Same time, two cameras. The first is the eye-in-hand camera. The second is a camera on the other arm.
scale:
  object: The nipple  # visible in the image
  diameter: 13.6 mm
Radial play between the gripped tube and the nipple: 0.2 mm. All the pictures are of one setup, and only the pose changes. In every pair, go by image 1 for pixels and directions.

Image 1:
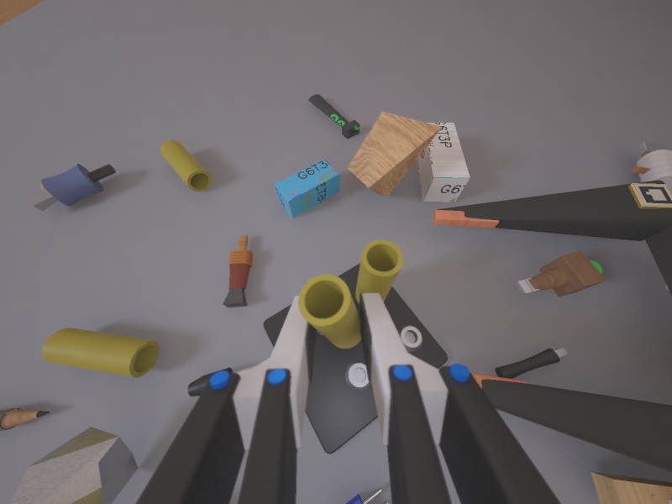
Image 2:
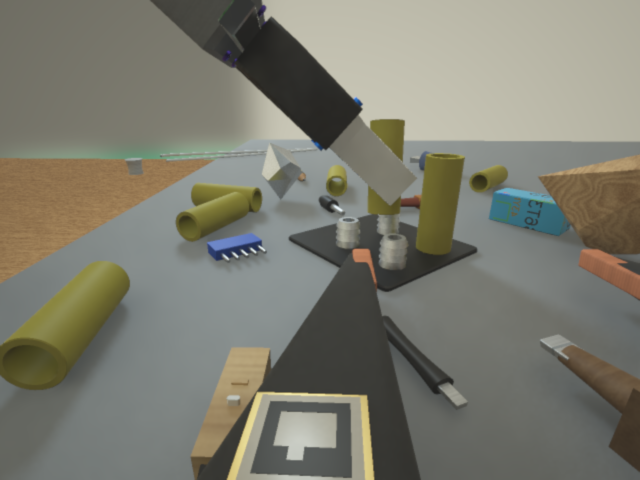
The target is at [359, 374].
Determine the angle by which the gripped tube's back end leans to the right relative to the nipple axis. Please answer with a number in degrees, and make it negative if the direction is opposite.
-10

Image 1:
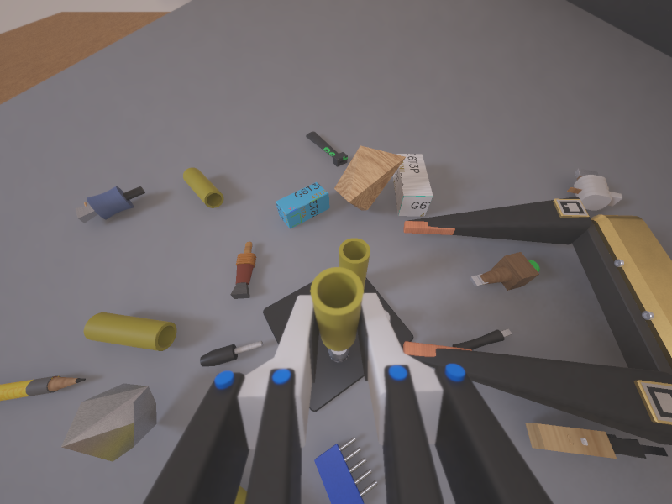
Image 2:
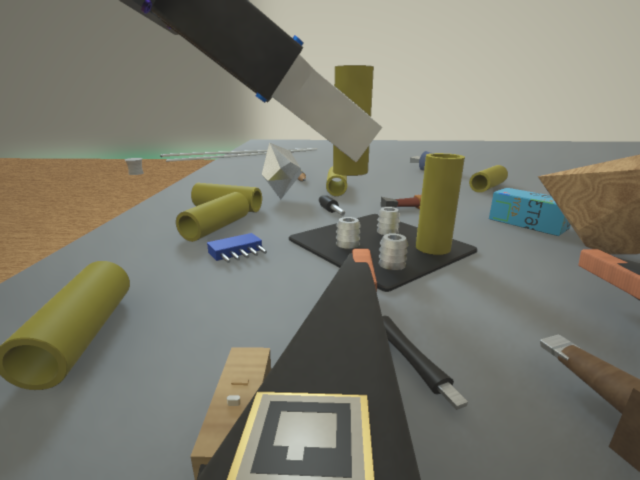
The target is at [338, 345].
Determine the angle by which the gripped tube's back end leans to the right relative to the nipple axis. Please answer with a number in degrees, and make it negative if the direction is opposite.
0

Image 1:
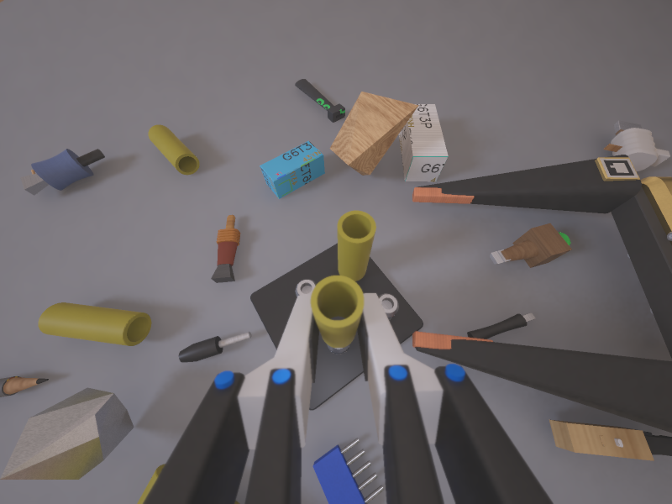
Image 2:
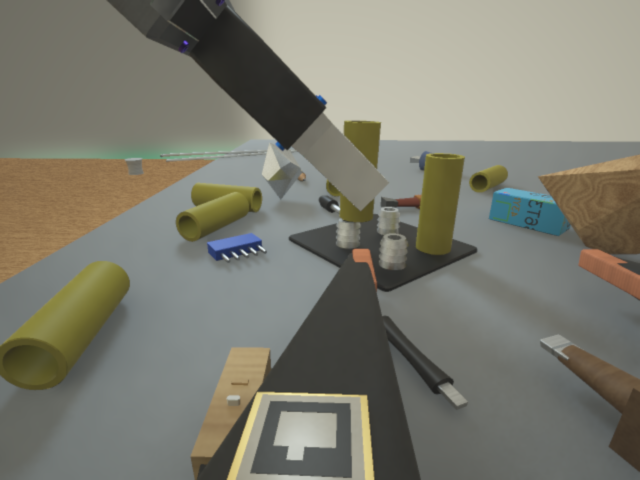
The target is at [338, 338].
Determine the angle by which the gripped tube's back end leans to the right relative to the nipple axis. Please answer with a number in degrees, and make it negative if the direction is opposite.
0
